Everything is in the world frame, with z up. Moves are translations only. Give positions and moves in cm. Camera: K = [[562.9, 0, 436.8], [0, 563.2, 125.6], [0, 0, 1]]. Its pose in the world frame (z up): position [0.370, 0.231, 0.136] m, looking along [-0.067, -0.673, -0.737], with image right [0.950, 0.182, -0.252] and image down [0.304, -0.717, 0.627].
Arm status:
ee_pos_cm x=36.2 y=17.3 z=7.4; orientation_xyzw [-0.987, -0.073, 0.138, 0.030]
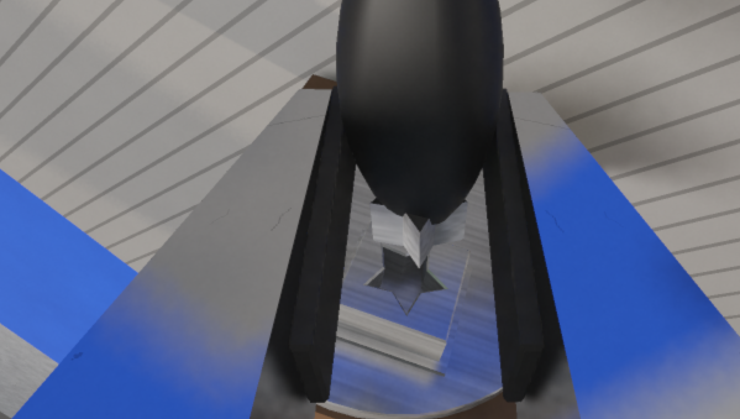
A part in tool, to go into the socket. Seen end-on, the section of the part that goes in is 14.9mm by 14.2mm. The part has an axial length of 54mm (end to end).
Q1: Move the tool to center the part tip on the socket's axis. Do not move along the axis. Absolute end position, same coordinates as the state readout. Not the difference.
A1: x=36.1 y=17.3 z=6.5
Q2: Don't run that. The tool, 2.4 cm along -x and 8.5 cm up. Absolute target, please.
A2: x=33.8 y=17.3 z=15.9
